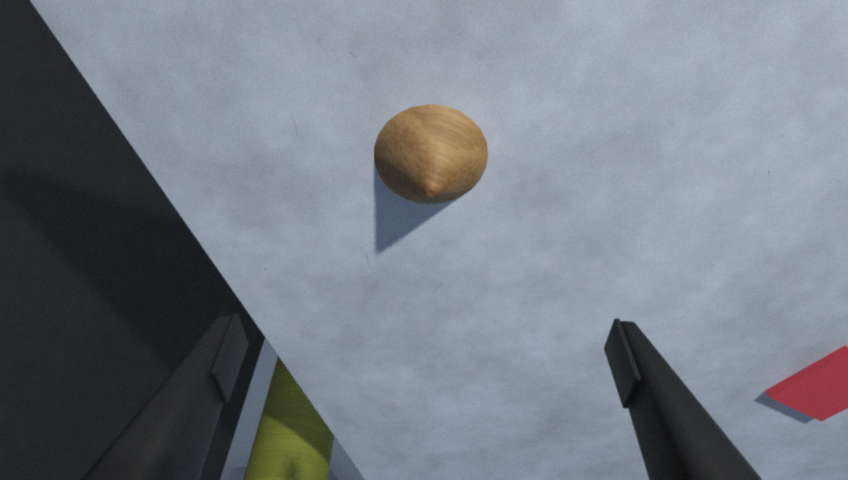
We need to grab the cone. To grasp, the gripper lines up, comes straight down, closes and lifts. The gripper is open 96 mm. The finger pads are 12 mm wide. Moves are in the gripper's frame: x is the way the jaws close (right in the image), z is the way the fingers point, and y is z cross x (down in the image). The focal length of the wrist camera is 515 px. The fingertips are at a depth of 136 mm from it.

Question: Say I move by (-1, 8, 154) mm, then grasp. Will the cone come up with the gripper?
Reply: No.

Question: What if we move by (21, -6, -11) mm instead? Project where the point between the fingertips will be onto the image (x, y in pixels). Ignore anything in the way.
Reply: (512, 350)

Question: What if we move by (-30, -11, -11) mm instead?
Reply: (298, 336)

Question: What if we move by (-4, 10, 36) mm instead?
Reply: (415, 264)
